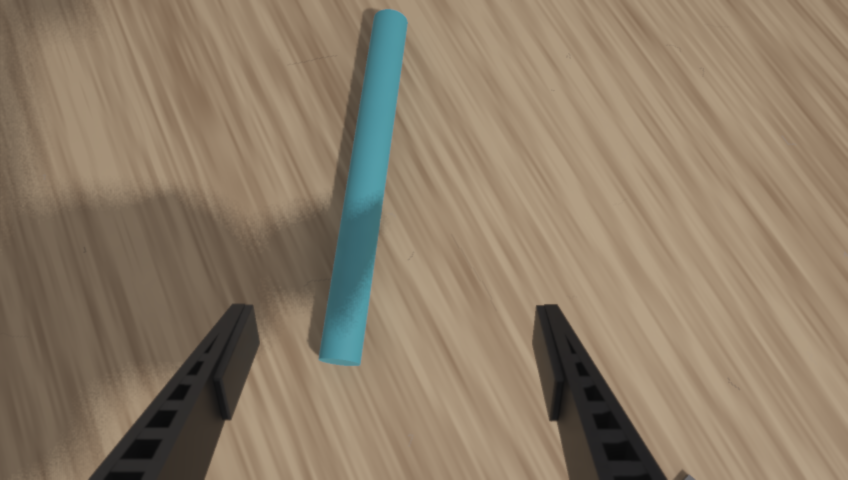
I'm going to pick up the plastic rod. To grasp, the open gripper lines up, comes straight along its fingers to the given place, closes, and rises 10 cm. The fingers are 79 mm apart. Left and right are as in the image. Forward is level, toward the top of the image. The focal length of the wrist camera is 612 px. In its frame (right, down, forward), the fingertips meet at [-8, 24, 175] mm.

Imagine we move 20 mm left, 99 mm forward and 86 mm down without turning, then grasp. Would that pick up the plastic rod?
Yes.

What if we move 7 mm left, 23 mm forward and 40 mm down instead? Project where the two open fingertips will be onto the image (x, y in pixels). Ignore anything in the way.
[272, 283] and [491, 283]

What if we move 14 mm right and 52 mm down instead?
[333, 354] and [549, 354]
